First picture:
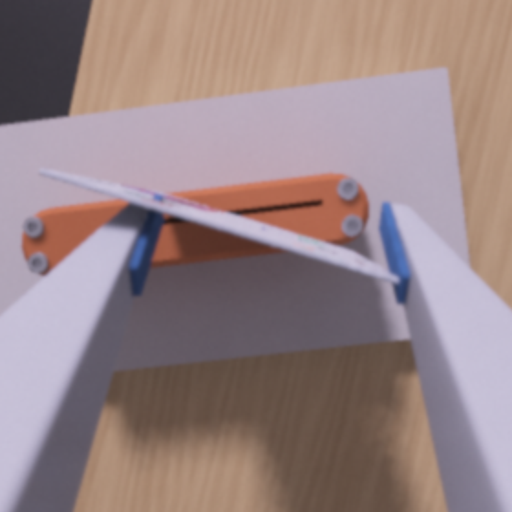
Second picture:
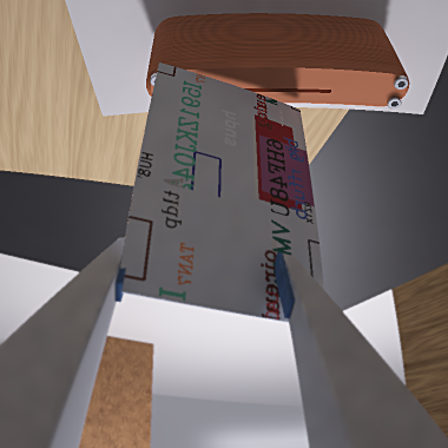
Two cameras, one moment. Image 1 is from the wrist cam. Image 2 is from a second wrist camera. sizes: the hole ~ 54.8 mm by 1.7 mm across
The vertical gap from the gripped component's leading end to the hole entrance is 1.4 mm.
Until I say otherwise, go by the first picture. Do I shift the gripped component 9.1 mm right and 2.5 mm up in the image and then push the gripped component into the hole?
Not yet. That move goes the wrong way. Tilt the gripped component's rear end 2 deg left and 2 deg up in the image, pivoting on its tip. Twist it 24 deg counterclockwise, as seen from its rear end. Shift the gripped component 9.1 mm left and 2.5 mm up in the image. Then slide it straight in.
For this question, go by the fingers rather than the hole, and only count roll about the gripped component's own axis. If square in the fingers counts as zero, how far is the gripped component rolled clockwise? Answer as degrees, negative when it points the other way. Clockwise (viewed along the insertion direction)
+15
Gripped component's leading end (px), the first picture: (256, 223)
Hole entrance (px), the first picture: (223, 214)
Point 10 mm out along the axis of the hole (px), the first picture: (218, 212)
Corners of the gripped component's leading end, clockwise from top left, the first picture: (166, 194), (346, 249), (345, 252), (165, 197)
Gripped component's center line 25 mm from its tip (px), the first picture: (250, 223)
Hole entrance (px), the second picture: (256, 90)
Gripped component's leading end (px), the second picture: (232, 85)
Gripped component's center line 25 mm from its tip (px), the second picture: (232, 131)
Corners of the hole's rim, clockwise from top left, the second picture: (182, 91), (329, 89), (329, 93), (183, 94)
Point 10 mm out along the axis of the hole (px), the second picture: (258, 108)
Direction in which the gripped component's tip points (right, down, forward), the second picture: [0.03, -0.89, 0.46]
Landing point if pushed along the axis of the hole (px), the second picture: (232, 83)
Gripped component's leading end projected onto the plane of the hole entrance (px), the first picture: (256, 223)
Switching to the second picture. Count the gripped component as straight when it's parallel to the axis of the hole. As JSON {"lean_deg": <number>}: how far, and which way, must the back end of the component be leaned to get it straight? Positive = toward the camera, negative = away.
{"lean_deg": -3}
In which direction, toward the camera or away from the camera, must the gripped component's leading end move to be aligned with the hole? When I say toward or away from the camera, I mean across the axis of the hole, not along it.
Away
